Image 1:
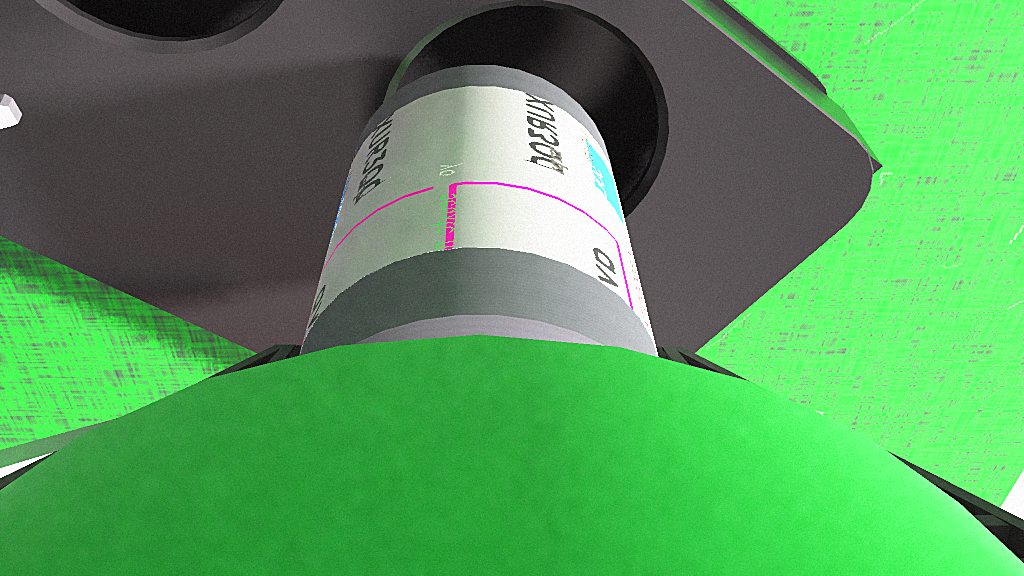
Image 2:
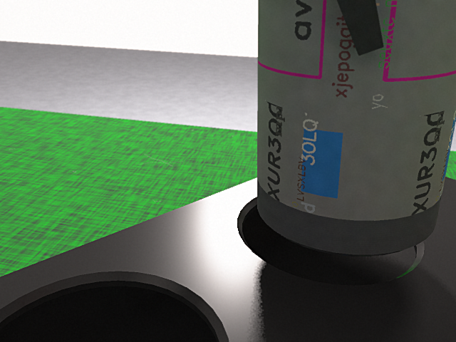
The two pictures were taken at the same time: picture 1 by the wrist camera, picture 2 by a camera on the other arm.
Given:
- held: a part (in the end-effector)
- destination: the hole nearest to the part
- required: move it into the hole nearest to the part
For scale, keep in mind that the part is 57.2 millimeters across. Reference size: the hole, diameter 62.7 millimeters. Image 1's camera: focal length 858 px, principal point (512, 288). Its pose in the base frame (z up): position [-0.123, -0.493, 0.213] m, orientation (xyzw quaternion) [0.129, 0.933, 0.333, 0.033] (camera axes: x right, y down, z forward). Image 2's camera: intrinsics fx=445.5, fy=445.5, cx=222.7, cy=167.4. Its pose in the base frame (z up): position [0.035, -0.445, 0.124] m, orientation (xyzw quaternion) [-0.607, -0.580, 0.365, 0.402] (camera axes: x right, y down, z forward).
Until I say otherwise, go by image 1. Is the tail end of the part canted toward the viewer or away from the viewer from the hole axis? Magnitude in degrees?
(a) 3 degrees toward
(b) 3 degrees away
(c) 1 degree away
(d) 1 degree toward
a

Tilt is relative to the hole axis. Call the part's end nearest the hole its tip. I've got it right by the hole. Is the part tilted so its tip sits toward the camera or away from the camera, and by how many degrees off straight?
Tip away from the camera, 3°

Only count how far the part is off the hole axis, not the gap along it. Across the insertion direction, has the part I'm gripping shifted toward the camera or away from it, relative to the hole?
It has shifted away from the camera.

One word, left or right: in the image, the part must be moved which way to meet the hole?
right

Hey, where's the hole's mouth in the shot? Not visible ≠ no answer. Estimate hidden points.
(524, 141)

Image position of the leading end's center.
(481, 184)

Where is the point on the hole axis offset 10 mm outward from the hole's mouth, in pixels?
(526, 164)

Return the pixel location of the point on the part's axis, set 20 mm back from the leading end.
(481, 233)

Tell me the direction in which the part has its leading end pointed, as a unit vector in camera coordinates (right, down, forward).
[-0.02, -0.59, 0.81]

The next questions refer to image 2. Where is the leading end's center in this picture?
(342, 210)

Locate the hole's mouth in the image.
(327, 226)

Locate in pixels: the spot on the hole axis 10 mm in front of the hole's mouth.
(330, 202)

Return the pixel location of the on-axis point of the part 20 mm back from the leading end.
(347, 155)

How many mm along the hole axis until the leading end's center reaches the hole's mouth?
12.8 mm

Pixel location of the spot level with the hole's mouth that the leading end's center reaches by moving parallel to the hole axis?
(337, 242)

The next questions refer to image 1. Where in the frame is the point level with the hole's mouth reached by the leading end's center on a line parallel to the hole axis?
(482, 155)

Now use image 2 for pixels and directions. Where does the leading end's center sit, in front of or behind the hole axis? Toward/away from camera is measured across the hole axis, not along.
In front

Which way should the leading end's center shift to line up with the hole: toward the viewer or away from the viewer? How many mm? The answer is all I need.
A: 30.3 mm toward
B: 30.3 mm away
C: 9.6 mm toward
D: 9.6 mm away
D
